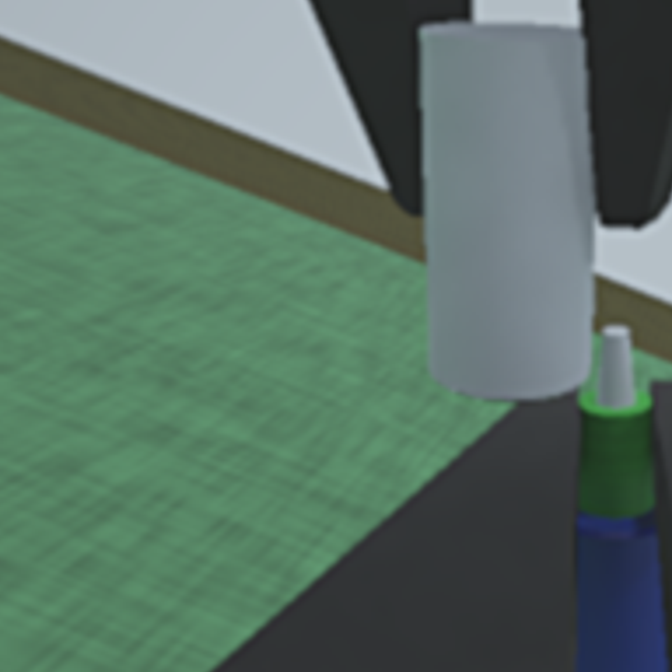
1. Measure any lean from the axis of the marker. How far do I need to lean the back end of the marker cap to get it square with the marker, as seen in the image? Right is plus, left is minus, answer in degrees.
-2°
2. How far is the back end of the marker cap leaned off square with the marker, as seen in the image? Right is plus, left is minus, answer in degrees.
2°
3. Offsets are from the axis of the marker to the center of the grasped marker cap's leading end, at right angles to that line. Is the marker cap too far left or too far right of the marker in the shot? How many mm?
Left, 11 mm
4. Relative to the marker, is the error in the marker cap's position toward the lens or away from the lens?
Toward the lens
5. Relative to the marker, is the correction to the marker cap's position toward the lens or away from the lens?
Away from the lens
